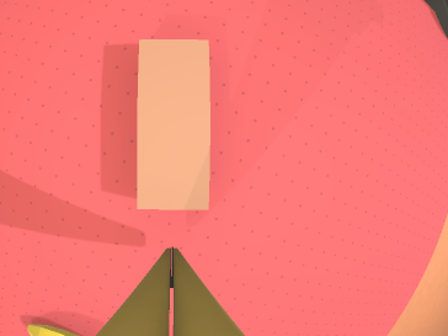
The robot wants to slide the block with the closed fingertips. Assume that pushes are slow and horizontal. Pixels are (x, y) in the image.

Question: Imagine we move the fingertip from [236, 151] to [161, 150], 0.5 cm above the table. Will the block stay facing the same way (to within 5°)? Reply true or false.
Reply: false

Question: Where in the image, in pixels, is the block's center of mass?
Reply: [173, 123]
